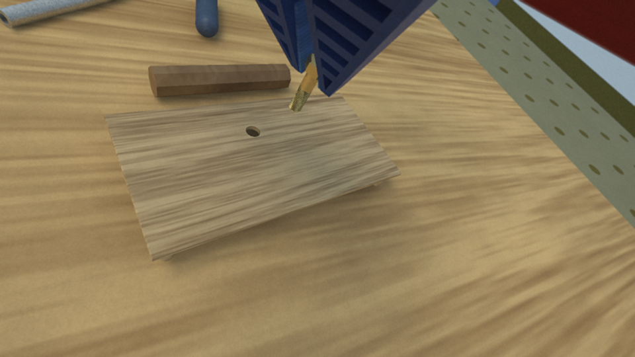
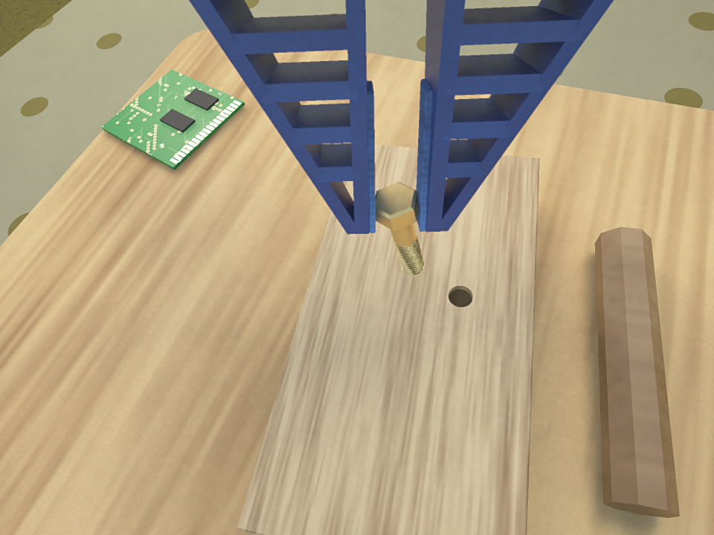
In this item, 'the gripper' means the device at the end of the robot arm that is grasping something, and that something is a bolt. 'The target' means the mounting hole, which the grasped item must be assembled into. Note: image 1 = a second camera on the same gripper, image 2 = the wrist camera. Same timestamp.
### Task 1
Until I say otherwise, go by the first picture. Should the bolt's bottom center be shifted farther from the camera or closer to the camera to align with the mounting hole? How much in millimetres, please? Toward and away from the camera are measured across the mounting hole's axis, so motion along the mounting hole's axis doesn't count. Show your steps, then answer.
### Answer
The first picture: bottom at (294, 107), mounting hole at (253, 131)
The second picture: bottom at (413, 267), mounting hole at (460, 296)
Let g be the gap along the axis, d the offset away from the first picture's camera, and s the offset to the right in the first picture
s ≈ 12.6 mm
In the first picture it looks 13.5 mm out along the axis: 0.72 g + 0.69 d - 0.04 s = 13.5
In the second picture it looks 4.3 mm out along the axis: 0.46 g - 0.53 d - 0.71 s = 4.3
Solving: g = 23.7 mm, d = -4.4 mm
=> 4.4 mm farther
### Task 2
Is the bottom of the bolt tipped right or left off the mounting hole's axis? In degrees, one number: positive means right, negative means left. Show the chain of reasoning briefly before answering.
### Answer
Bottom at (294, 107)
10 mm back along its center line: (304, 90)
If it were straight, that would be at (303, 86)
The difference has a component of 2.4 px right
At about 2.81 px/mm, that's 2.4 / 2.81 = 0.9 mm
Its upper end leans asin(0.9 / 10) = 5° that way, so its bottom points left
=> -5
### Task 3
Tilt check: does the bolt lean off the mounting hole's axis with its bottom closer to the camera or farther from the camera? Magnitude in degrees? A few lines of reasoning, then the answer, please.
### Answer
Bottom at (294, 107)
10 mm back along its center line: (304, 90)
If it were straight, that would be at (303, 86)
The difference has a component of 2.1 px closer to the camera
At about 1.61 px/mm, that's 2.1 / 1.61 = 1.3 mm
Its upper end leans asin(1.3 / 10) = 7° that way, so its bottom points farther from the camera
=> 7° farther
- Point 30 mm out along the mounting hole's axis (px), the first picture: (269, 75)
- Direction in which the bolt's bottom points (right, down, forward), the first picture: [-0.42, 0.45, 0.79]
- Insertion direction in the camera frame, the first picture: [-0.36, 0.58, 0.73]
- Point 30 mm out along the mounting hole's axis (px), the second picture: (472, 232)
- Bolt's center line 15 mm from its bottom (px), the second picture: (402, 226)
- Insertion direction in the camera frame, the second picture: [0.11, 0.51, 0.85]
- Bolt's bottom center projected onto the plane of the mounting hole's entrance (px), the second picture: (413, 312)
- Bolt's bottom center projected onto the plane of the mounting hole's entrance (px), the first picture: (278, 148)
